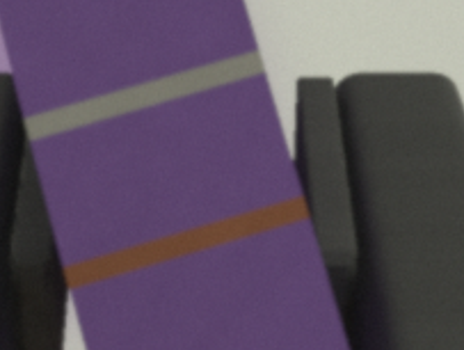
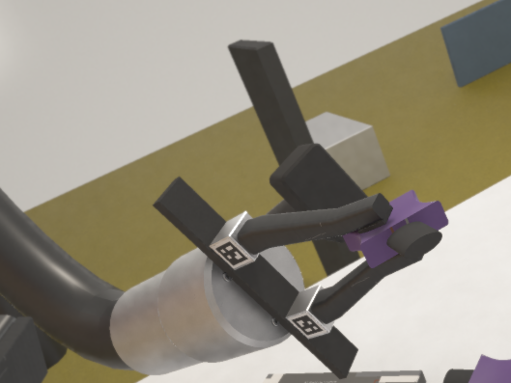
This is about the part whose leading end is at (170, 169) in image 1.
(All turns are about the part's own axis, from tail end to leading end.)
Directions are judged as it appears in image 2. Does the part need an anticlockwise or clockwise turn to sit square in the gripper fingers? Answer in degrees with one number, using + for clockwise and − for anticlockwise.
-16
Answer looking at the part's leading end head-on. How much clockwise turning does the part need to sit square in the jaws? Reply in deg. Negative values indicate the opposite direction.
-16
